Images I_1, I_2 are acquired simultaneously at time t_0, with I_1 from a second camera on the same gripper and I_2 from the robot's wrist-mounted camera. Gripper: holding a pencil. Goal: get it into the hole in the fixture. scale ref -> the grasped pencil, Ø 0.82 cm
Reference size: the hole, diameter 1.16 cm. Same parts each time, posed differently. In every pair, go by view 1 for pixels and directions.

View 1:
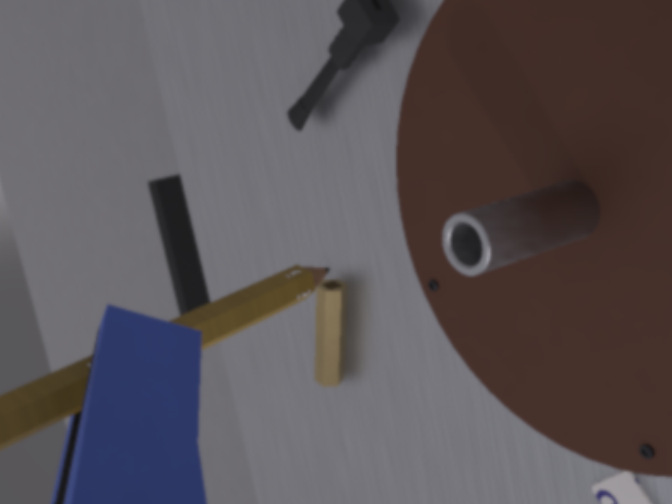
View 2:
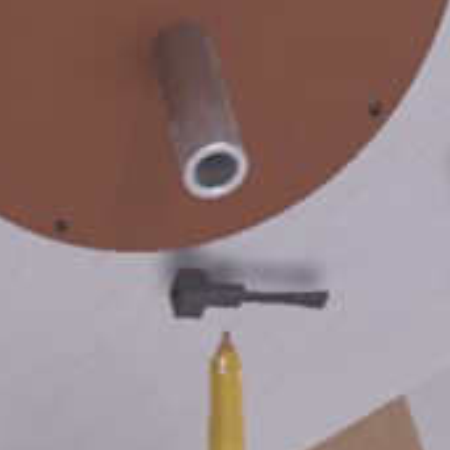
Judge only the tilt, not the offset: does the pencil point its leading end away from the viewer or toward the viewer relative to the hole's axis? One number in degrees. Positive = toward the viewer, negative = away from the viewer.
-19.3
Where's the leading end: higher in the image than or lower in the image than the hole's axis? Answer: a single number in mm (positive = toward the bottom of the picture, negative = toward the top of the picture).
-4.5
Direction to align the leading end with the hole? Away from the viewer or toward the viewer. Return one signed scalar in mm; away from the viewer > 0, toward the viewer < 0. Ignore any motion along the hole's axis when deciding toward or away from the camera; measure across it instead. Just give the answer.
6.9
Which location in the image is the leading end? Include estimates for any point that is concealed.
(328, 269)
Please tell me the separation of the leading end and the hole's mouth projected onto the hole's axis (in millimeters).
46.4 mm

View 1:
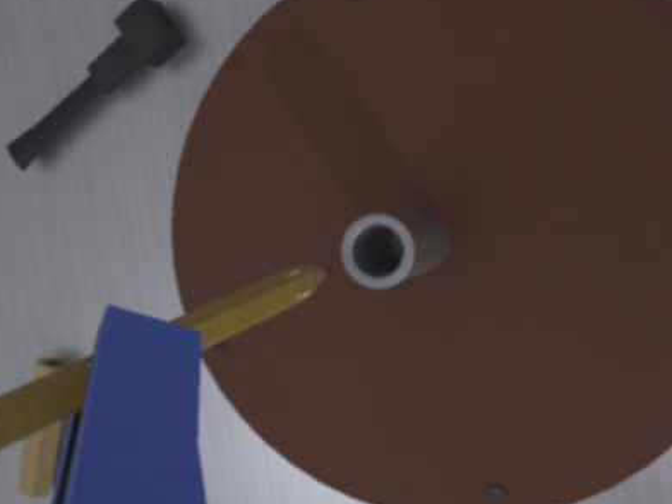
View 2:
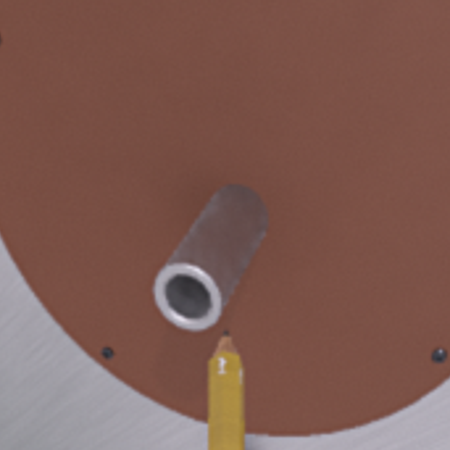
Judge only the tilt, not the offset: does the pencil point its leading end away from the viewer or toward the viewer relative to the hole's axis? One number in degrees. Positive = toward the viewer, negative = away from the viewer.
18.4
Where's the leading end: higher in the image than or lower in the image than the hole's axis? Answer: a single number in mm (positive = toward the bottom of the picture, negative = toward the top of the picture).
0.8
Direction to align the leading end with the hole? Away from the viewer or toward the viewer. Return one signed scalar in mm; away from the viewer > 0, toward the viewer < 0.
-11.8
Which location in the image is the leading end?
(328, 269)
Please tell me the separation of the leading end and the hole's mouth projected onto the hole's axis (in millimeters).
0.3 mm
